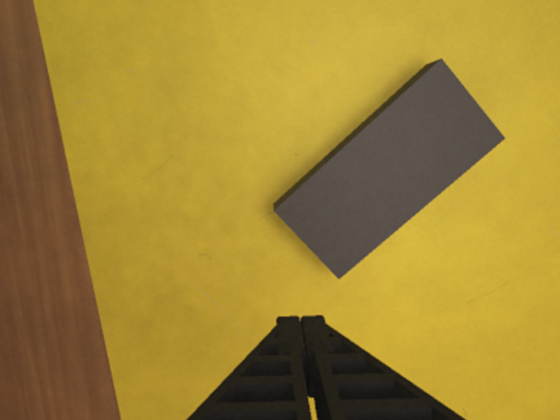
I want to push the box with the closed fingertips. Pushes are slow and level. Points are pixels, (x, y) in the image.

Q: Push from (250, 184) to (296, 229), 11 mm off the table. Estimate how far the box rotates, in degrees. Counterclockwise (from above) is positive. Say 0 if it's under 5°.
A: 21
